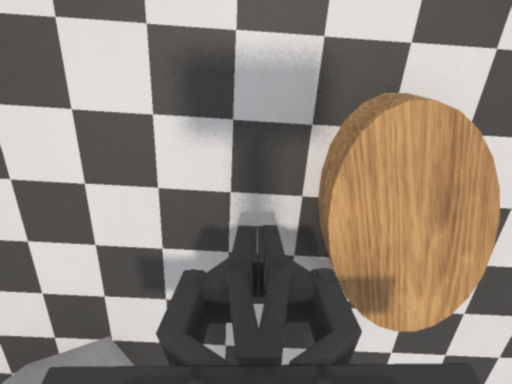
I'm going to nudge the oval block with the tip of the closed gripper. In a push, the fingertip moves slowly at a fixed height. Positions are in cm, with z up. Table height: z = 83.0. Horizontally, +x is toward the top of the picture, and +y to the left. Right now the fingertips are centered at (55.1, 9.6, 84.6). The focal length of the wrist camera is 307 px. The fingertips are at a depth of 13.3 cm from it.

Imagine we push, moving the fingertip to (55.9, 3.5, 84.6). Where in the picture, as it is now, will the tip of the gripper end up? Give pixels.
(400, 228)

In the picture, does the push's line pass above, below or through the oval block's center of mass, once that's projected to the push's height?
Through it

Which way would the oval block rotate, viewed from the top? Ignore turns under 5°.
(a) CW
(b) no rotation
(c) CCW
b

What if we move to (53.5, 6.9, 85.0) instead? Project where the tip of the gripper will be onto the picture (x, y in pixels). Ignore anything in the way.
(317, 280)

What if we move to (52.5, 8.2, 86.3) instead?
(290, 319)

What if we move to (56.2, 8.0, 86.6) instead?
(301, 251)
